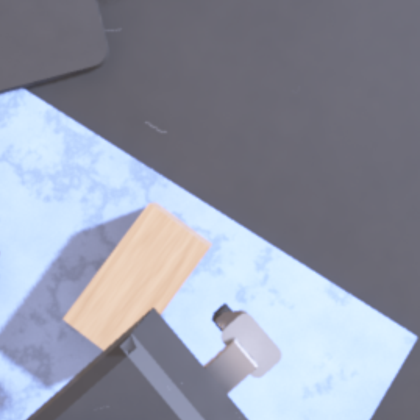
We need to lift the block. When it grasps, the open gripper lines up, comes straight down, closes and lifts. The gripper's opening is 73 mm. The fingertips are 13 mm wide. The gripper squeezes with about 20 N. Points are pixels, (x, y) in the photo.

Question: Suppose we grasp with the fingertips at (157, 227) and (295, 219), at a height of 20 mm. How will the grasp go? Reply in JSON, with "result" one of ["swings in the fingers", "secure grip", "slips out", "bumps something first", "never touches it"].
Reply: {"result": "bumps something first"}
